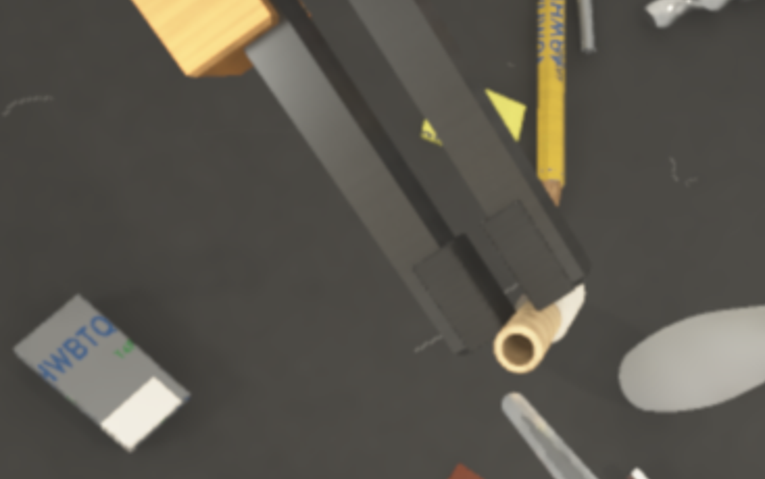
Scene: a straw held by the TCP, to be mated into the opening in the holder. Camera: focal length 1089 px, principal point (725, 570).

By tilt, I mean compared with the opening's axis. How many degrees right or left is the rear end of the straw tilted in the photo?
19.0° right.

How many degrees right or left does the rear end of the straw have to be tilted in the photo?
19.0° left.

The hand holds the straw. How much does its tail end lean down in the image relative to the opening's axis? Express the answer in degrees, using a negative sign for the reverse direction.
-4.4

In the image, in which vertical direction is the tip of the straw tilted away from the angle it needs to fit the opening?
Down

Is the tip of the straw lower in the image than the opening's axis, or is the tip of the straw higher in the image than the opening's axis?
lower
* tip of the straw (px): (514, 404)
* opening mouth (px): (518, 349)
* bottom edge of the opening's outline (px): (519, 366)
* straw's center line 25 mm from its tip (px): (536, 431)
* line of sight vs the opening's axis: 16.9°
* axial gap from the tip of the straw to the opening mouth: 13 mm
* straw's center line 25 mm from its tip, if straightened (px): (489, 444)
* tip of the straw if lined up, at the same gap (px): (507, 364)
